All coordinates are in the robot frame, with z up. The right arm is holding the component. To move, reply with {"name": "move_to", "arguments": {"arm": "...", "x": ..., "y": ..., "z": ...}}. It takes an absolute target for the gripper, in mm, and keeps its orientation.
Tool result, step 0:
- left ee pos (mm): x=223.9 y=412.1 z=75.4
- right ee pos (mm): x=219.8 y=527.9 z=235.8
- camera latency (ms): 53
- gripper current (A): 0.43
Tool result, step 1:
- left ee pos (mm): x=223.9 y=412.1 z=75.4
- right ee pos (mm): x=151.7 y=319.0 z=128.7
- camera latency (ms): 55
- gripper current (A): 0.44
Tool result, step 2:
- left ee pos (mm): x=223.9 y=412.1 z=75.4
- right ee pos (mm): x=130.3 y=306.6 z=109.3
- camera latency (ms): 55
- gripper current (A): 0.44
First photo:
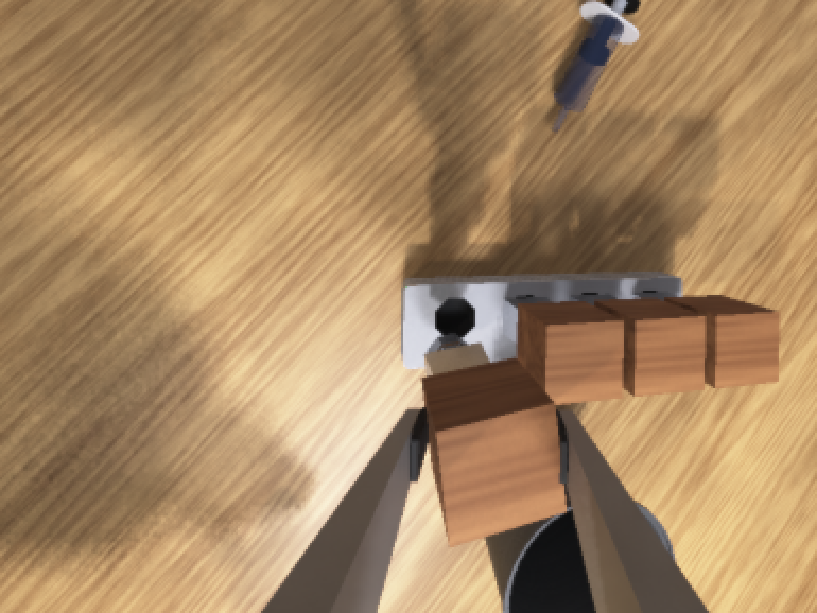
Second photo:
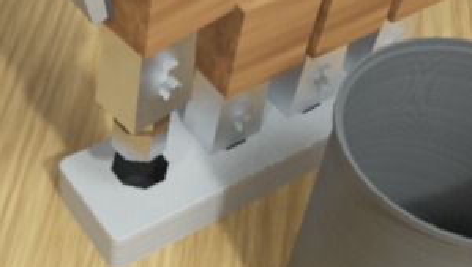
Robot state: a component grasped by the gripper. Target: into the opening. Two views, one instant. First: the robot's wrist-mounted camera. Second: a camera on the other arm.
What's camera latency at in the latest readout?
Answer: 55 ms
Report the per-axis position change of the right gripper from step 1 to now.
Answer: x=-21.4 y=-12.4 z=-19.4
